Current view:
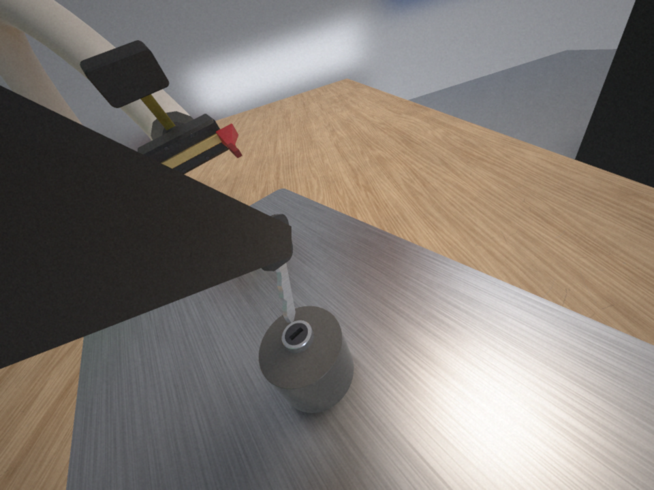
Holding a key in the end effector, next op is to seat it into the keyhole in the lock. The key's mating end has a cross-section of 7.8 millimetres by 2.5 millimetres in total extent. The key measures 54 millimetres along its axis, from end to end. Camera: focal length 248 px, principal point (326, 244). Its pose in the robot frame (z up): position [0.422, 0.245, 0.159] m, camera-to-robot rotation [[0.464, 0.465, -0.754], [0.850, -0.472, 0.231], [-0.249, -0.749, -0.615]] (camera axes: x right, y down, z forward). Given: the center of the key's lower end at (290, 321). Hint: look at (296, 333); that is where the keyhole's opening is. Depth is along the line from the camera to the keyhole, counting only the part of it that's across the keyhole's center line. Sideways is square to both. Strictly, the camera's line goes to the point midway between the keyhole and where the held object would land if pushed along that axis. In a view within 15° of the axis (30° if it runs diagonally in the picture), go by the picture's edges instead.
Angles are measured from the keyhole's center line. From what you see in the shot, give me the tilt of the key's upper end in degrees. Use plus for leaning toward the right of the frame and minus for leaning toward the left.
16.9°
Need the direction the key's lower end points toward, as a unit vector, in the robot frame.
[0.28, -0.27, -0.92]
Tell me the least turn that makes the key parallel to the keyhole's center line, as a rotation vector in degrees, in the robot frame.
[16, 16, 0]
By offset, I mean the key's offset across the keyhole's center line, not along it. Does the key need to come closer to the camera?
No.
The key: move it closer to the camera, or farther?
Farther
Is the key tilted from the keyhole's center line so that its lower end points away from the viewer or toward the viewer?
toward
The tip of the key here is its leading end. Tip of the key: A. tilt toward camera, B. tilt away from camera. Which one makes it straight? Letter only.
B
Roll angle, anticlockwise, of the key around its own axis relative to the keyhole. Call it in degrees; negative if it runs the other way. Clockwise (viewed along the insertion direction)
+30.8
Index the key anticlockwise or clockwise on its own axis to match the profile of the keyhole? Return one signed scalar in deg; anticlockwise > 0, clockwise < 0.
-30.8
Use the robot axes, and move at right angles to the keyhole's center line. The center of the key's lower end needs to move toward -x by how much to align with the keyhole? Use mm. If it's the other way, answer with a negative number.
+4.5
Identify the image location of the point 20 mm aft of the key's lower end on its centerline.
(283, 286)
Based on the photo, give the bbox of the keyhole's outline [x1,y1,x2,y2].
[288, 326, 303, 340]
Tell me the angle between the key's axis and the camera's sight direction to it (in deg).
57.5
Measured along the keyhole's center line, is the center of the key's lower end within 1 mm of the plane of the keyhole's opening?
no
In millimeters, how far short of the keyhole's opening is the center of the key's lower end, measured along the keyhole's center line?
17.0 mm
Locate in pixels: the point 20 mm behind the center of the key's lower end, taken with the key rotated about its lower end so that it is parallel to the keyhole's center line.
(275, 297)
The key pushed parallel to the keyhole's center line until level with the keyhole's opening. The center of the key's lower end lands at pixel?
(301, 338)
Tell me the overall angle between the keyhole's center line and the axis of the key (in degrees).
22.9
